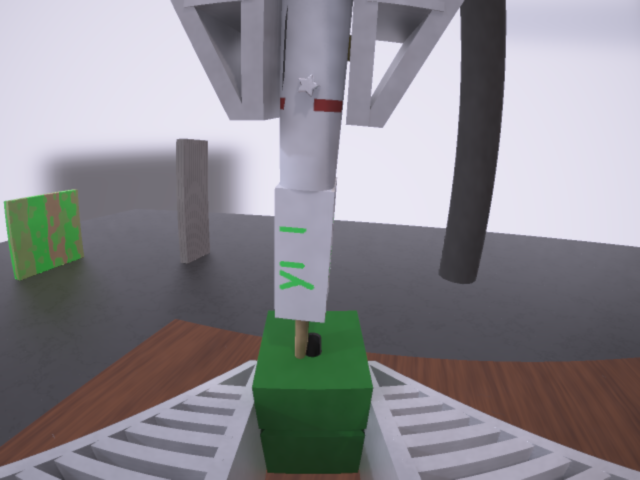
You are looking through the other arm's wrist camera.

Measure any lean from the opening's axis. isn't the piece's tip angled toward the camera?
no
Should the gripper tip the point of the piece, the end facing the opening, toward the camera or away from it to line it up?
Toward the camera
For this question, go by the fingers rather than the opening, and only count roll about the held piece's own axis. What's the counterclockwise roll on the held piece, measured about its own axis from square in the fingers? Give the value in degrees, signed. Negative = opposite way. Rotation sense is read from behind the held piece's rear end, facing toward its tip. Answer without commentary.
0
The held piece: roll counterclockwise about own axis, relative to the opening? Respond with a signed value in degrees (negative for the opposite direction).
-6
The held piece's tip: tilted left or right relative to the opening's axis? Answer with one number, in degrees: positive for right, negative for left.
-2
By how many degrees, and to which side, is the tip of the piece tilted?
2° to the left
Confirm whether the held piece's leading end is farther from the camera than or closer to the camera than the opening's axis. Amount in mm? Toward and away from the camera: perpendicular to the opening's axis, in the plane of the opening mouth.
1 mm closer
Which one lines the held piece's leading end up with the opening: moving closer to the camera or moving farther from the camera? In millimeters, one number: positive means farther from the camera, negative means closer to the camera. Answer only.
+1
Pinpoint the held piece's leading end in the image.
(301, 348)
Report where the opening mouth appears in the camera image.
(312, 344)
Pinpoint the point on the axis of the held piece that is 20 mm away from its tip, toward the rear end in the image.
(306, 218)
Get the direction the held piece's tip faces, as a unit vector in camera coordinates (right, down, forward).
[-0.06, 0.92, 0.40]
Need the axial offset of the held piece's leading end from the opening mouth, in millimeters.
0
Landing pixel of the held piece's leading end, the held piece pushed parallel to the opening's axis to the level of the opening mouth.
(301, 349)
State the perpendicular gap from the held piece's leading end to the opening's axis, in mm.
2
